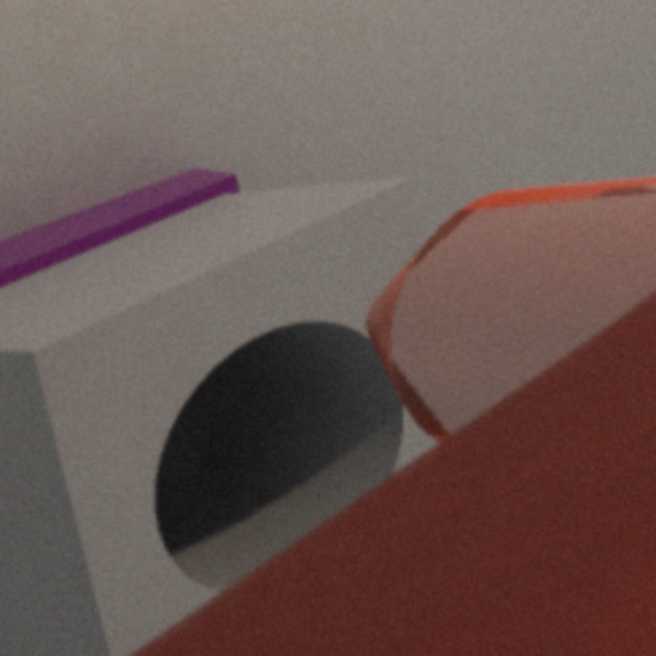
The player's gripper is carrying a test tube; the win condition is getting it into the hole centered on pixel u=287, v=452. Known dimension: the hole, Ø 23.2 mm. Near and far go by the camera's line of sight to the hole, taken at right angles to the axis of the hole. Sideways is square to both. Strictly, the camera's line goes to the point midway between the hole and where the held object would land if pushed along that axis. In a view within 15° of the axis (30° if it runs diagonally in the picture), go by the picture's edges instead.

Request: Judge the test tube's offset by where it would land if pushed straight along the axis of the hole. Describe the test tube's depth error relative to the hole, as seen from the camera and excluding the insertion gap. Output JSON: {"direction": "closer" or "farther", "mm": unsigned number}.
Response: {"direction": "closer", "mm": 6.8}
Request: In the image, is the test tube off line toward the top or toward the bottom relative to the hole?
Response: Toward the top
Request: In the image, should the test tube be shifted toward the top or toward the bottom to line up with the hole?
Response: Toward the bottom
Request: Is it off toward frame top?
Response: Yes
